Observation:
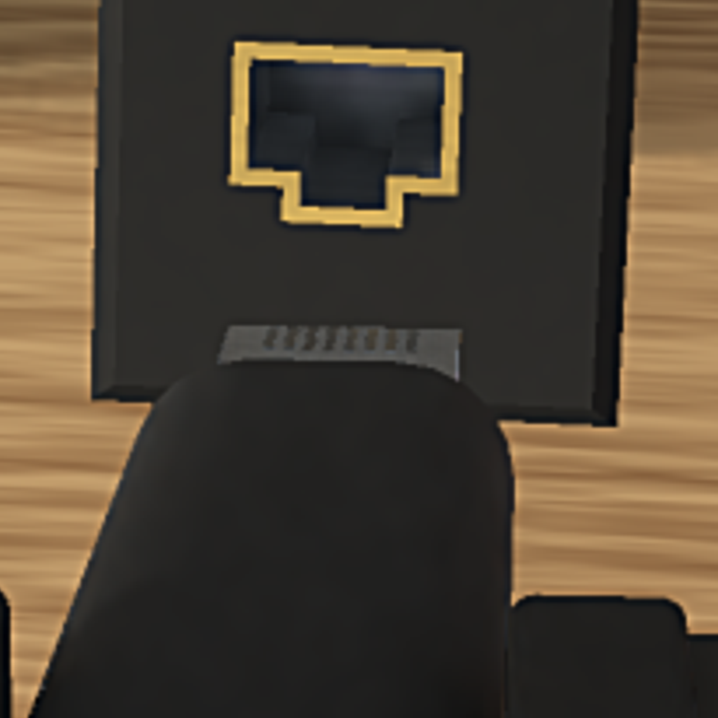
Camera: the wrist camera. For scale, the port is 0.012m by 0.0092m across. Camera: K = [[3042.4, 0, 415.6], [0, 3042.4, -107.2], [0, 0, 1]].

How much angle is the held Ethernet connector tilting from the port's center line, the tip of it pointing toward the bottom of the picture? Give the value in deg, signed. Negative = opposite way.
0
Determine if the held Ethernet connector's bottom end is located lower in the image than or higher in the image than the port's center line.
Lower
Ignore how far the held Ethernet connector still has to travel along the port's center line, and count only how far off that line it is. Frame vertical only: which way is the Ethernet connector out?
Toward the bottom
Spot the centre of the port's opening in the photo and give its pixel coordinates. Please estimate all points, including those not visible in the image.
(345, 118)
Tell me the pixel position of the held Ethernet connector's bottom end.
(344, 389)
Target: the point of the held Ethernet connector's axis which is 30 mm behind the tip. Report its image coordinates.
(297, 628)
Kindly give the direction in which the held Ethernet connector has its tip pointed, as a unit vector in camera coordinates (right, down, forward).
[0.04, -0.16, 0.99]
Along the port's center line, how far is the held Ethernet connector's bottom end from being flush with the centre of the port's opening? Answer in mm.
Can't tell exactly when looking along the axis: probably 22 to 42 mm. A look from the side would help.
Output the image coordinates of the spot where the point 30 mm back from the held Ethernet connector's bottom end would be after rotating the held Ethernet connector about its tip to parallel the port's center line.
(295, 628)
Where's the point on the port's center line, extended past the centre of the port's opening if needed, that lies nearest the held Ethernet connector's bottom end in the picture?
(299, 285)
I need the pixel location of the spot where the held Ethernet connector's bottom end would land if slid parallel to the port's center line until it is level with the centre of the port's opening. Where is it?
(382, 203)
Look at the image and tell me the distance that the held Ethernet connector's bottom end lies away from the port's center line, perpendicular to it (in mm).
5.8 mm
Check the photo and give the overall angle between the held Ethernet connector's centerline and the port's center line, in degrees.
0°
